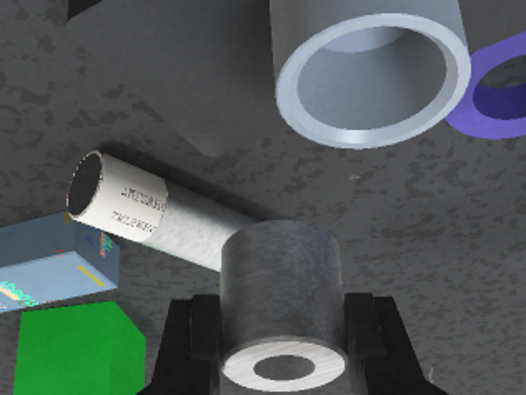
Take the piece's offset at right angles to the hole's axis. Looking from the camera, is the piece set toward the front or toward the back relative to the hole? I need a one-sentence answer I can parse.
It is set toward the back.

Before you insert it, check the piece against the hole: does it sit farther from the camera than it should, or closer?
Farther

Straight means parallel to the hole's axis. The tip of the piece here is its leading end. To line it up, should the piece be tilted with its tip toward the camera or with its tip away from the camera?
Tilt it 4° with its tip toward the camera.

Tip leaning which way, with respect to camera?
Away from the camera.

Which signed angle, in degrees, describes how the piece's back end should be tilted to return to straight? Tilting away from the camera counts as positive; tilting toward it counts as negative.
+4°

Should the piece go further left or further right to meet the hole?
right
